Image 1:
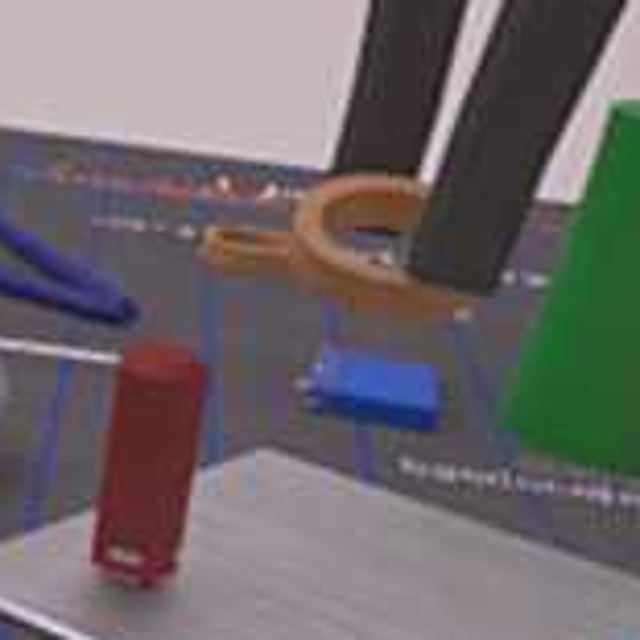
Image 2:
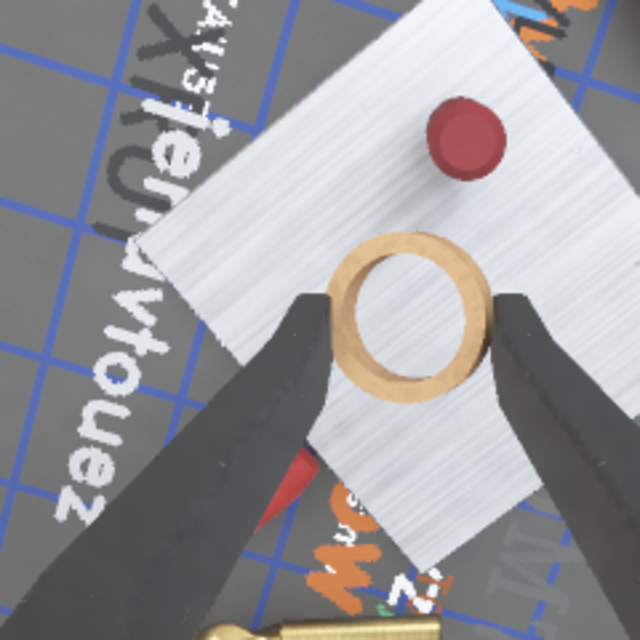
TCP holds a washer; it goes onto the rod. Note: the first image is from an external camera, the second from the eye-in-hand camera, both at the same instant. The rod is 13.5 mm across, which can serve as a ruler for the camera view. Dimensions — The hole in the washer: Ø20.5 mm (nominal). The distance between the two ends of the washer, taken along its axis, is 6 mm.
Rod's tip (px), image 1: (167, 352)
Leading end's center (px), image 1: (384, 266)
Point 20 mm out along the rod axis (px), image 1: (188, 214)
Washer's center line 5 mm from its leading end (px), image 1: (391, 236)
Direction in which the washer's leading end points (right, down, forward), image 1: [-0.06, 0.74, 0.67]
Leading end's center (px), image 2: (414, 314)
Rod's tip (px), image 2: (467, 142)
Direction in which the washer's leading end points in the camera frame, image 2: [0.32, -0.11, 0.94]
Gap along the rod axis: 16.5 mm
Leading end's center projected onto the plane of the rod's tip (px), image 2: (414, 295)
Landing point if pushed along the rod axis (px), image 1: (361, 380)
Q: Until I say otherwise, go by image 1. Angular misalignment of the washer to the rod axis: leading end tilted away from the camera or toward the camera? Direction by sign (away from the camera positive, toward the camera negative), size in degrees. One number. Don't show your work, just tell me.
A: 20
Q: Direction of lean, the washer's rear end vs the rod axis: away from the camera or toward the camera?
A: Toward
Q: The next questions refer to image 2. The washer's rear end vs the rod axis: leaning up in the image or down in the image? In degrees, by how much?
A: Up, 7°
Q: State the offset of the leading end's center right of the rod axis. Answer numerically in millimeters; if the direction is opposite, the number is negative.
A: -9.0
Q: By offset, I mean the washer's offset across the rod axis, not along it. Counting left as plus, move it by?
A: -9.0 mm
